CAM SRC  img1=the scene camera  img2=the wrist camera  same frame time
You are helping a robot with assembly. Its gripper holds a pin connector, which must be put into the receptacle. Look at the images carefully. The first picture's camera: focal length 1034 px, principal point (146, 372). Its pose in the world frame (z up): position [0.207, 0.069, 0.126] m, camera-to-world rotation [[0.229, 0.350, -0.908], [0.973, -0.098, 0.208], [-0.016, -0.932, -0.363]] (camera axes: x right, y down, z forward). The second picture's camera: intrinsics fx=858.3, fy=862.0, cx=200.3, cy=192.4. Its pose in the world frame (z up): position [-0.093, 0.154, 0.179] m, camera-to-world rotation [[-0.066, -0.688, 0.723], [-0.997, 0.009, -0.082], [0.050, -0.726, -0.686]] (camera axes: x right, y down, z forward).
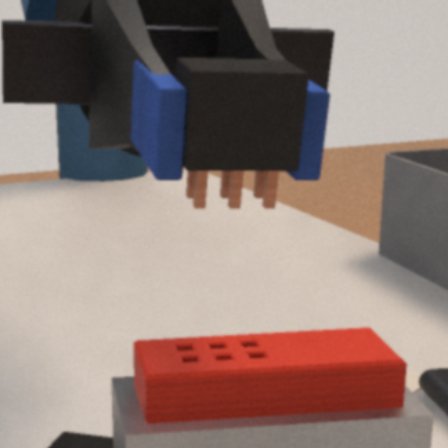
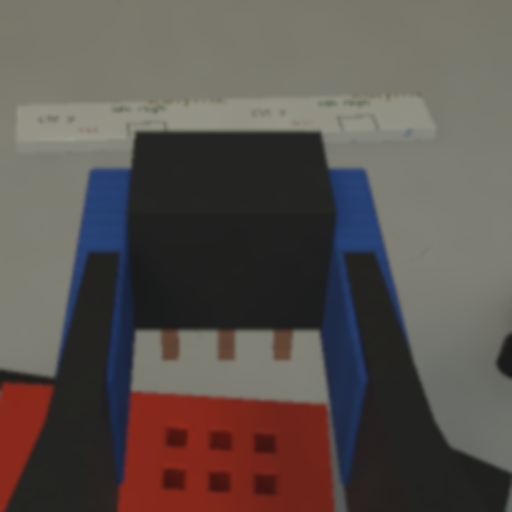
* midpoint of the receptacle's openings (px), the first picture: (220, 350)
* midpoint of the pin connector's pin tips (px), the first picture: (229, 201)
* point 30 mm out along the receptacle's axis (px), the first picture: (222, 228)
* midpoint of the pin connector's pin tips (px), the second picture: (225, 332)
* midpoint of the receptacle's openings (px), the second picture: (220, 459)
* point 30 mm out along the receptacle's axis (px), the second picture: (233, 357)
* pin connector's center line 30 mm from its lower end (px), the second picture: (229, 169)
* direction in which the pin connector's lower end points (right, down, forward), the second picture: [0.00, 0.79, 0.62]
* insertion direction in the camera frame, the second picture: [-0.05, 0.73, 0.69]
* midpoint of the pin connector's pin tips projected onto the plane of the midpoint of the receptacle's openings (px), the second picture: (211, 458)
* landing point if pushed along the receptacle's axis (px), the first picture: (227, 350)
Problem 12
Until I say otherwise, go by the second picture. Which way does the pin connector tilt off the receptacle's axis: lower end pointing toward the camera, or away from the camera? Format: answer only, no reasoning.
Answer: toward
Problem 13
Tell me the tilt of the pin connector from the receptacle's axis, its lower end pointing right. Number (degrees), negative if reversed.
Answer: 3
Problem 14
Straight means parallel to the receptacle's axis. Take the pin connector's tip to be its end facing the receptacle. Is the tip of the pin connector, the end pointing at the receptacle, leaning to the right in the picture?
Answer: Yes
